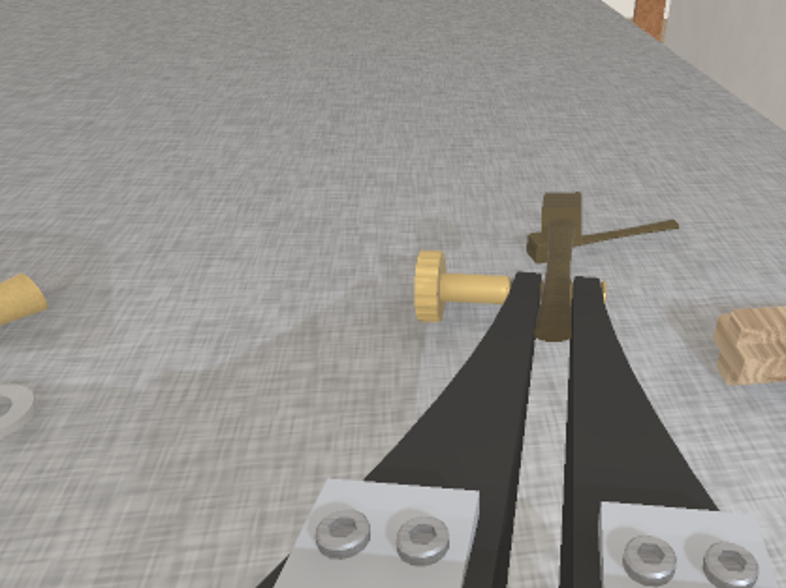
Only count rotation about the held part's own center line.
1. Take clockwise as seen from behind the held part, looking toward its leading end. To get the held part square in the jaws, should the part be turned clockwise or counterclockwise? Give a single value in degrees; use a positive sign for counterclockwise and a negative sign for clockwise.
-5.1

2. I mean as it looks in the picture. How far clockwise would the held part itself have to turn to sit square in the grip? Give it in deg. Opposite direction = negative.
5.1

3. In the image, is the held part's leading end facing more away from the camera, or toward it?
away
